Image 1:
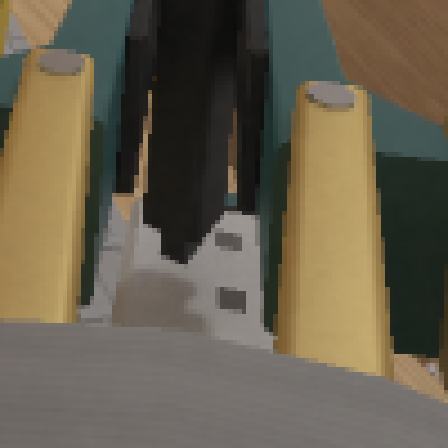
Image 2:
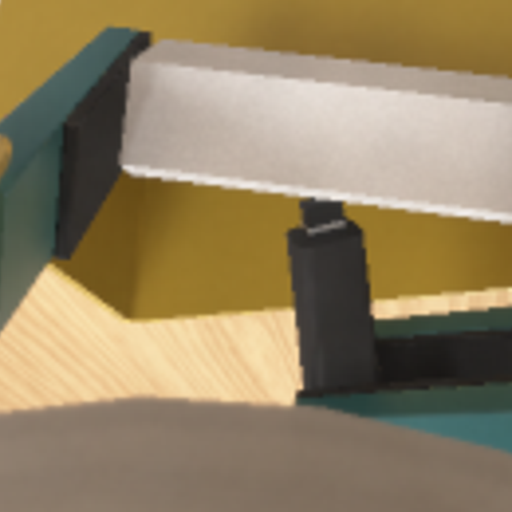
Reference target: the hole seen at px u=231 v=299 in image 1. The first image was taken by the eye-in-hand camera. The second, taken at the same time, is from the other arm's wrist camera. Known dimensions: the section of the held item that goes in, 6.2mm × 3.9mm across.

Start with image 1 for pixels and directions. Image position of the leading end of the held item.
[181, 249]
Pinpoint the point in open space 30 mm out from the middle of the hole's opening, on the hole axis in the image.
[257, 69]
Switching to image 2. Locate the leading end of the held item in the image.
[320, 199]
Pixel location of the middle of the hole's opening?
[336, 189]
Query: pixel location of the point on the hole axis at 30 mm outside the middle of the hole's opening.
[319, 396]
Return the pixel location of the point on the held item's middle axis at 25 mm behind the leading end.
[338, 360]
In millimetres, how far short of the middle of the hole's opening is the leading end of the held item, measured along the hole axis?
4.1 mm
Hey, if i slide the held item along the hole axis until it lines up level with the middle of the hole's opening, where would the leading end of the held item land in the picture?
[322, 173]
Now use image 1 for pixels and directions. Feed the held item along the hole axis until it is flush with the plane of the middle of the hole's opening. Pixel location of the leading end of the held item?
[178, 281]
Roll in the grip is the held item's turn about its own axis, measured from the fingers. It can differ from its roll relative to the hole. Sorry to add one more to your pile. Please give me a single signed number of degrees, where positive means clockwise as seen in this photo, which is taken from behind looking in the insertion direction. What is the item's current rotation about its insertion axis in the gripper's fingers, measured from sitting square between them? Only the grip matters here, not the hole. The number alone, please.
23.1
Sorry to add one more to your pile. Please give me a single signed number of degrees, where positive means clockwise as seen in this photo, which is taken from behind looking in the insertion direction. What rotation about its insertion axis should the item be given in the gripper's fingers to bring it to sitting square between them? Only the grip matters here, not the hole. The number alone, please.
-23.1
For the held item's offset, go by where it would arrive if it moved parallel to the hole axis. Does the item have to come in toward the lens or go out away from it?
in
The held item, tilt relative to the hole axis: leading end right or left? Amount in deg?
Right, 2.3°
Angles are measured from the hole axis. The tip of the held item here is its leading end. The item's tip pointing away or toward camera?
away
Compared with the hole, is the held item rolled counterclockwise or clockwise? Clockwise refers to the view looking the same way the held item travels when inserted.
Clockwise
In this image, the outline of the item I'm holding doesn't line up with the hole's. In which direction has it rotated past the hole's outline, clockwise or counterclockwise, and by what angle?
Clockwise, 23.3°.
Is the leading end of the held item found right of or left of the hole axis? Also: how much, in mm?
Left, 7.6 mm
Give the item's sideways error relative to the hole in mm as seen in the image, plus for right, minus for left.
-7.6 mm
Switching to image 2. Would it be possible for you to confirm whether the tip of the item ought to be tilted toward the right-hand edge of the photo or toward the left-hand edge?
It ought to be tilted toward the right-hand edge.
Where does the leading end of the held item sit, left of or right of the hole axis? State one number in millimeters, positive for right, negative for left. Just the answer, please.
-2.4
